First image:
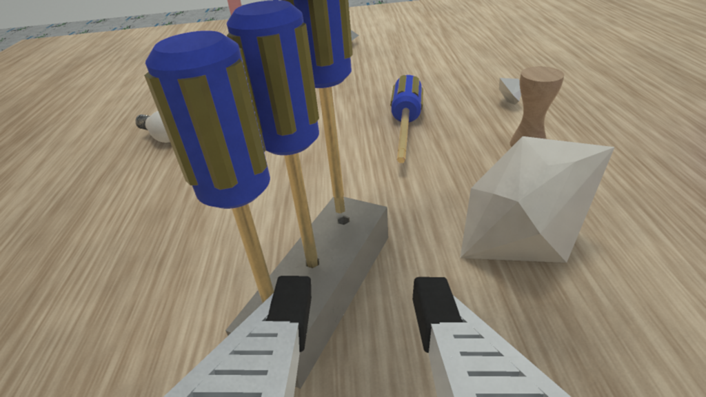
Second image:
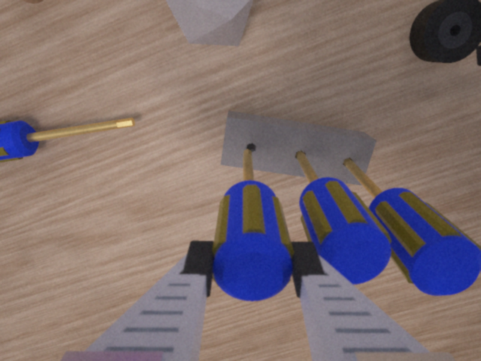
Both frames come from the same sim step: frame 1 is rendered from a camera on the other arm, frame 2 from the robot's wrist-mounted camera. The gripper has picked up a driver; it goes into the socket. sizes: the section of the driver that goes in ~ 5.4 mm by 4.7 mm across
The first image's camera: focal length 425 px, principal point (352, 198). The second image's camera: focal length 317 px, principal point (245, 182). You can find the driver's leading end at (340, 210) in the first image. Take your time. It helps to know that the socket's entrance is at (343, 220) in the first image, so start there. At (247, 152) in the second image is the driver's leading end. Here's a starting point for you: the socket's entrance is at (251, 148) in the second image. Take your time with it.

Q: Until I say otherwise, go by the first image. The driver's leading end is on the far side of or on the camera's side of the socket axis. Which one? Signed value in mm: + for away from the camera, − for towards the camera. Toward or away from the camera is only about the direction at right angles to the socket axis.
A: 3.0

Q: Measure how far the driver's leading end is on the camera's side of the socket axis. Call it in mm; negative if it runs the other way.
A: -3.0

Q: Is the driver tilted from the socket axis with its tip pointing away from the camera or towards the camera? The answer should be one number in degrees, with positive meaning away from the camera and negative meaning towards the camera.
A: 0
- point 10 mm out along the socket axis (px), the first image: (341, 204)
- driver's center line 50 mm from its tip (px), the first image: (329, 120)
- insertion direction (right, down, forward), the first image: [0.08, 0.79, 0.61]
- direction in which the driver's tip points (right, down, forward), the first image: [0.08, 0.79, 0.61]
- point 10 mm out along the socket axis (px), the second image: (251, 152)
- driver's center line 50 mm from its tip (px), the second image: (248, 185)
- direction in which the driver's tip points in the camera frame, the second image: [-0.01, -0.39, 0.92]
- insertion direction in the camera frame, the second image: [-0.01, -0.39, 0.92]
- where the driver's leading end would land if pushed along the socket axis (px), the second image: (247, 151)
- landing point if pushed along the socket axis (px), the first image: (341, 216)

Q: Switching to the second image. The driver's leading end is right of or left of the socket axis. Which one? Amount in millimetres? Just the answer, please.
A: left, 2.6 mm
